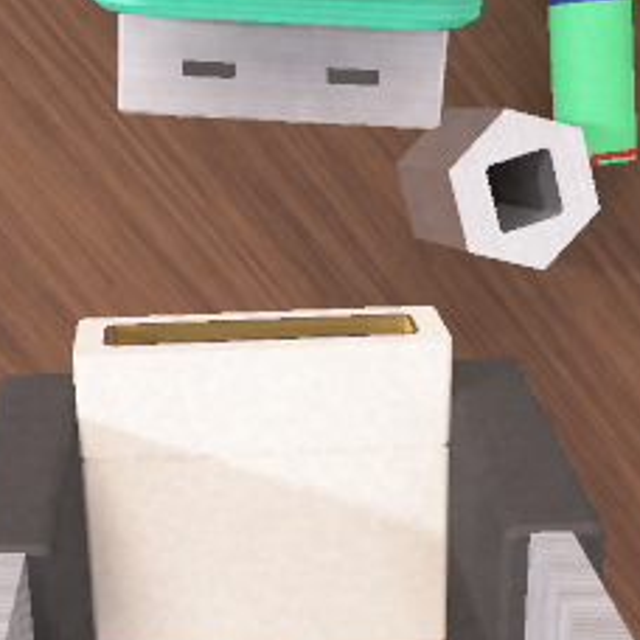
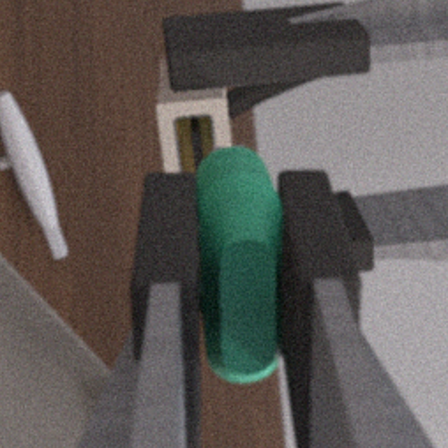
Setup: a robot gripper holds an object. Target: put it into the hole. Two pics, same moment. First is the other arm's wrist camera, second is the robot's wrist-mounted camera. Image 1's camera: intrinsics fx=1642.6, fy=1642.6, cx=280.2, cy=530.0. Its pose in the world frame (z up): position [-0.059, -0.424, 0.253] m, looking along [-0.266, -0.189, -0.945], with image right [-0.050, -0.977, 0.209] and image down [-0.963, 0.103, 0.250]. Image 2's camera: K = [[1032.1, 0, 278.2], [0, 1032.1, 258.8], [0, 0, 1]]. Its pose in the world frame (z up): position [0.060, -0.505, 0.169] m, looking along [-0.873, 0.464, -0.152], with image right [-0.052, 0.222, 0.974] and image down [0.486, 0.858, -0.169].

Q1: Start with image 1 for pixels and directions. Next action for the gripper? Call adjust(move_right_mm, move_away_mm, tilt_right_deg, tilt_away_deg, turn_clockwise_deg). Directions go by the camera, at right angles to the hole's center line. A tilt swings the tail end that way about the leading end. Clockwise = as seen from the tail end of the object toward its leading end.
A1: adjust(-1.7, 3.7, -4, 3, -5)
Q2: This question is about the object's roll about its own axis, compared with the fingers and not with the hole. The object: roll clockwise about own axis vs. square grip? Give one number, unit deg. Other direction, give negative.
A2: 0
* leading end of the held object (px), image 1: (279, 115)
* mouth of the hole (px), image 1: (260, 329)
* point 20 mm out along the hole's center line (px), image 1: (252, 43)
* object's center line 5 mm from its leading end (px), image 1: (282, 37)
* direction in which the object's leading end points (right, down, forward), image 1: [-0.05, 0.90, 0.43]
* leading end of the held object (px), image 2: (229, 222)
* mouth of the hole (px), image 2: (201, 188)
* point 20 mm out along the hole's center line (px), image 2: (202, 249)
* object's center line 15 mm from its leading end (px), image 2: (239, 267)
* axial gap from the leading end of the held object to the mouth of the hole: 16 mm
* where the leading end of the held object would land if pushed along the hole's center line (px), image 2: (225, 176)
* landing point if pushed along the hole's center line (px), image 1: (284, 343)
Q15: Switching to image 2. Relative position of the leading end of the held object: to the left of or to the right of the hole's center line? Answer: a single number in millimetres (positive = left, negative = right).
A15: -4
